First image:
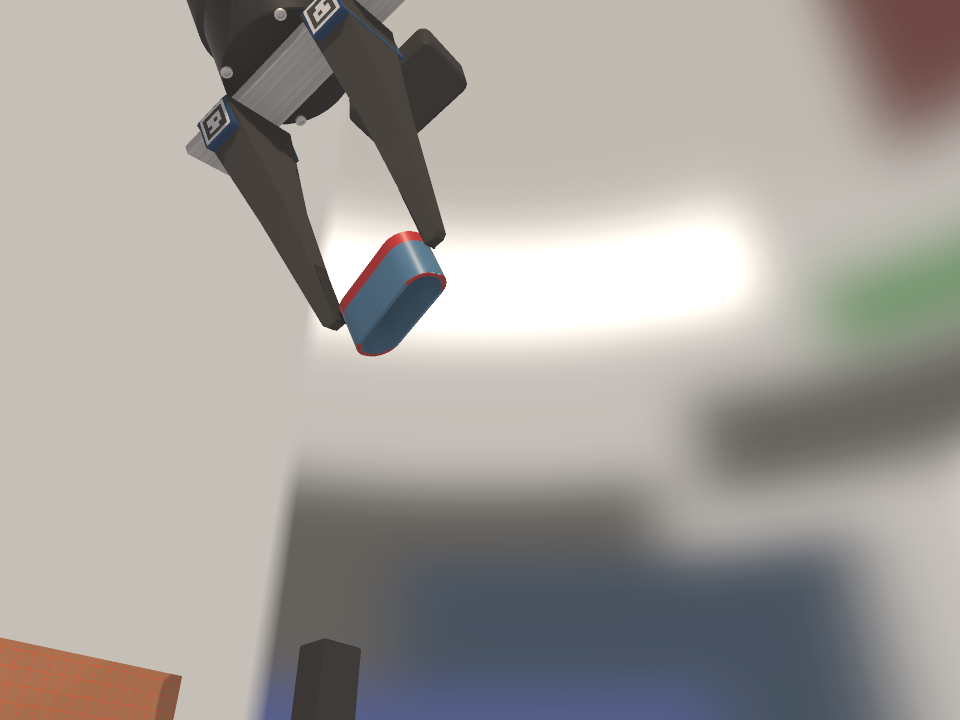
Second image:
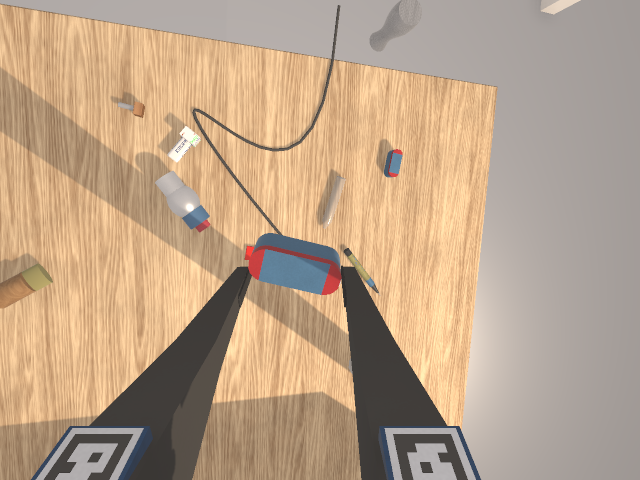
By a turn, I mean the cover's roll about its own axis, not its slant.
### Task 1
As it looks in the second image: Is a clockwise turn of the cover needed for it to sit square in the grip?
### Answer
no
